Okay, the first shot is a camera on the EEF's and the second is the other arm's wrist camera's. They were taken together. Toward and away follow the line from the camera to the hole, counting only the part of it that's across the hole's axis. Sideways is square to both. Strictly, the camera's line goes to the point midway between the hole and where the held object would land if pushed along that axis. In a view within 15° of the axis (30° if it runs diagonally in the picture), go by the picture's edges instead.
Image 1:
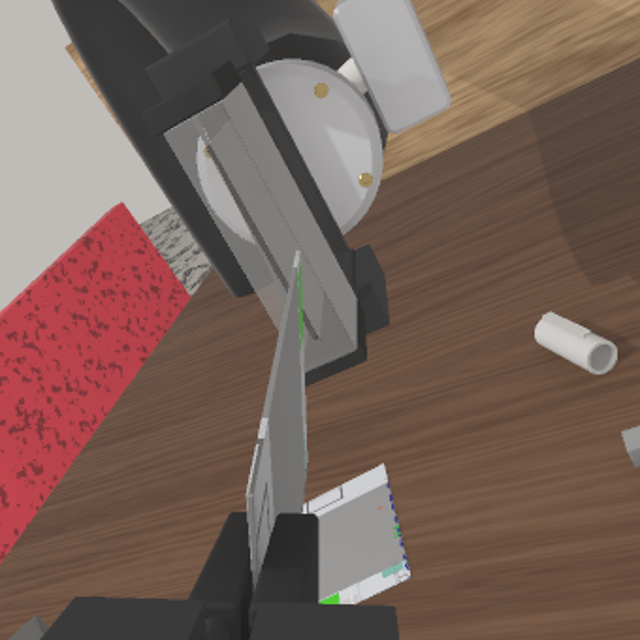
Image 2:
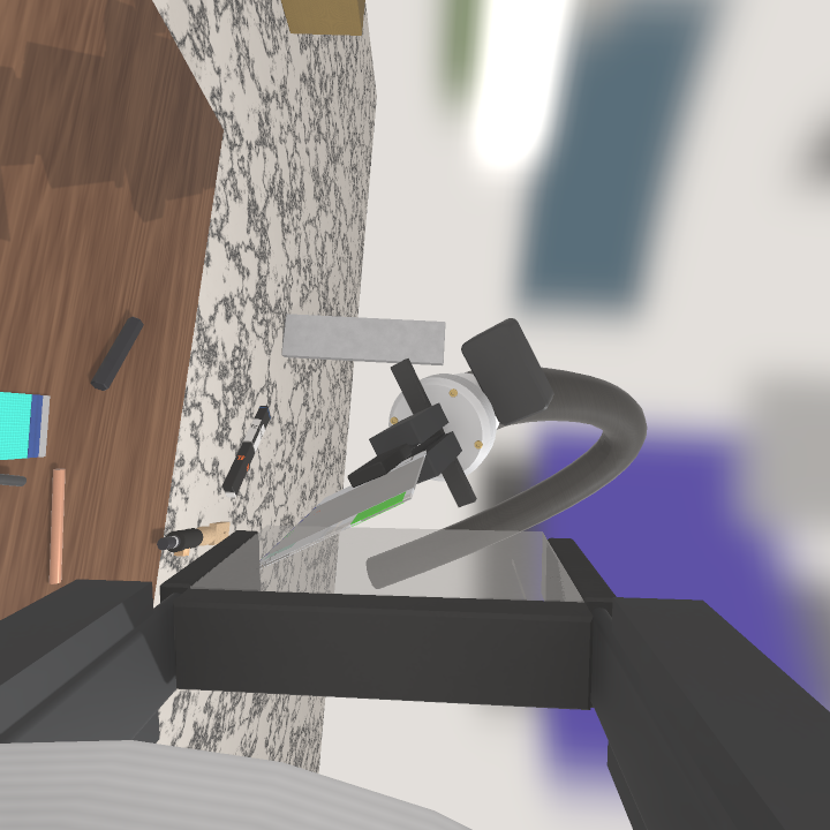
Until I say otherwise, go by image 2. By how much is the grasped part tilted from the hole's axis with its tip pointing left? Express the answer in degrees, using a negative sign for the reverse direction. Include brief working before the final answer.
Tip at (327, 536)
50 mm back along its center line: (360, 493)
If it were straight, that would be at (360, 493)
The difference has a component of 0.0 px right
At about 2.51 px/mm, that's 0.0 / 2.51 = 0.0 mm
Its back end leans asin(0.0 / 50) = 0° that way
So: 0

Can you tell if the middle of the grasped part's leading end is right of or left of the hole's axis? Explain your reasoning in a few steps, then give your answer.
Tip at (327, 536), hole at (402, 558)
Gap along the axis ≈ 17.3 mm
Pushed straight in, it lands at (309, 559)
Its miss has a component of 80.8 px left
Scale that way ≈ 3.97 px/mm
Offset = 80.8 / 3.97 = 20.4 mm
So: left

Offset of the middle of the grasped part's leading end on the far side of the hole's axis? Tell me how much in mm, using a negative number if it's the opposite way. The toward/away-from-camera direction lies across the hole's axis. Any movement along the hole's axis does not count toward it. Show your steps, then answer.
Image 2: tip at (327, 536), hole at (402, 558)
Image 1: tip at (302, 361), hole at (265, 248)
Let g be the gap along the axis, d the offset away from image 2's camera, and s the offset to the right in image 2
s ≈ -20.4 mm
In image 2 it looks 0.1 mm out along the axis: 0.38 g - 0.9 d - 0.2 s = 0.1
In image 1 it looks 21.9 mm out along the axis: 0.34 g + 0.9 d - 0.27 s = 21.9
Solving: g = 17.2 mm, d = 11.7 mm
So: 11.7

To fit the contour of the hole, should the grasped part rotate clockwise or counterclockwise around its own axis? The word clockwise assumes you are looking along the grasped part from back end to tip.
counterclockwise
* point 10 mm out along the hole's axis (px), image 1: (260, 262)
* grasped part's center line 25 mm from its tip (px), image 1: (294, 418)
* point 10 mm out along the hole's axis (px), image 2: (405, 543)
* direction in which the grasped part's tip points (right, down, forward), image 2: [-0.08, 0.08, -0.99]
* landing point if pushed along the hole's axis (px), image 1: (306, 330)
